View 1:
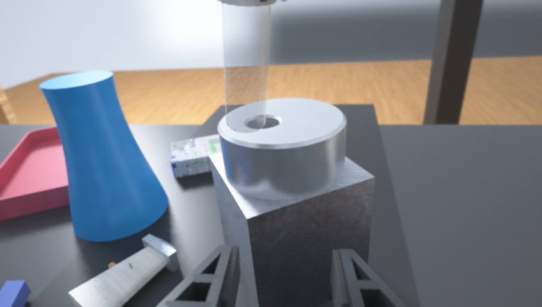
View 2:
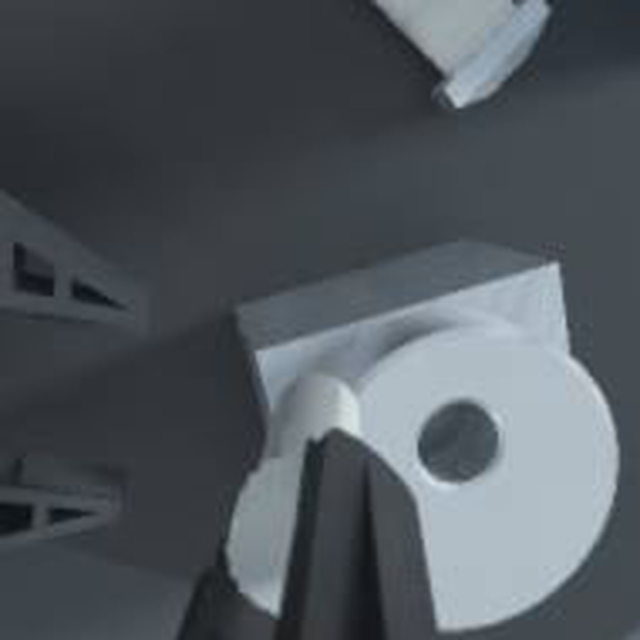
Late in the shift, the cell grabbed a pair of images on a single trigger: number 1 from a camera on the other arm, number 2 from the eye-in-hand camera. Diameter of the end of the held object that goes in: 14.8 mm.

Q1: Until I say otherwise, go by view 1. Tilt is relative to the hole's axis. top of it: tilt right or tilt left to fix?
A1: left

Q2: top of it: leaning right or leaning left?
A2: right

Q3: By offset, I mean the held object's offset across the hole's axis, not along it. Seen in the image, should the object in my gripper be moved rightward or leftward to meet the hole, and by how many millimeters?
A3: Rightward, 7.3 mm

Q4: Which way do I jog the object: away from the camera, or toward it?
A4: away

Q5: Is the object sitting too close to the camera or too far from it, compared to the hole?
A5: Too close

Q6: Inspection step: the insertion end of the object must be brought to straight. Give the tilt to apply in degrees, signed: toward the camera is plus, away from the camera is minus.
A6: 10°

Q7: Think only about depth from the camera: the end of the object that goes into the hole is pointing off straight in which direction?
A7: Away from the camera
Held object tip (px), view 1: (245, 123)
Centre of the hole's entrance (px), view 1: (262, 121)
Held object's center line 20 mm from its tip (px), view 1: (246, 73)
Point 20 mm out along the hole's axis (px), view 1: (259, 80)
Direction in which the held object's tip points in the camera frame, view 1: [-0.05, 0.80, 0.59]
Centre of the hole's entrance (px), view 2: (459, 445)
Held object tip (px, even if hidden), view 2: (316, 414)
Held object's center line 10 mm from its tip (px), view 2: (313, 433)
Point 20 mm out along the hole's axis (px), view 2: (489, 474)
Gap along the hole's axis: 11.8 mm
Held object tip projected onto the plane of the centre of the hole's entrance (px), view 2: (307, 400)
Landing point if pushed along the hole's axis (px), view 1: (249, 151)

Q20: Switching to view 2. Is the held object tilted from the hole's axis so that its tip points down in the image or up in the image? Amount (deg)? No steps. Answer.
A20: 6° up

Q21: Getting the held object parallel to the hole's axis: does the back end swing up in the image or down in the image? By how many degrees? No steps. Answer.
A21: 6° up
